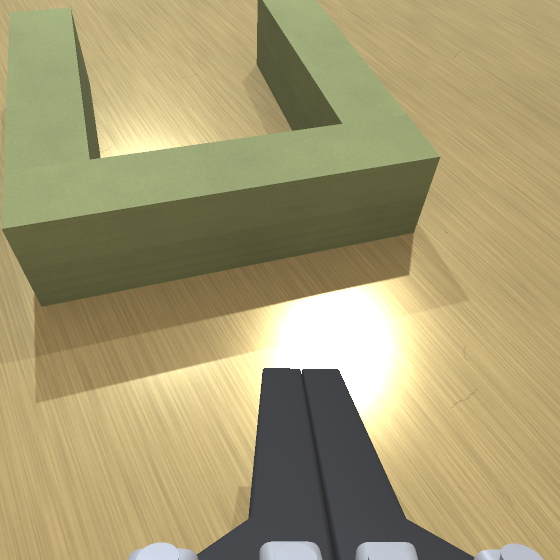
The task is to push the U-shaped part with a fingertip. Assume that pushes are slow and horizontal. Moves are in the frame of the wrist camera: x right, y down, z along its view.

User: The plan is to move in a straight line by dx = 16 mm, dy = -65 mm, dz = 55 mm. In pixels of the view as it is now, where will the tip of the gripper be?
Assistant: (343, 158)

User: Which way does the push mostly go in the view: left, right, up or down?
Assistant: up

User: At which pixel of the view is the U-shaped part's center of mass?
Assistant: (207, 135)

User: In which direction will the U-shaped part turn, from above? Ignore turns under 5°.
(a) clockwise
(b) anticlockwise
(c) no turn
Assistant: b
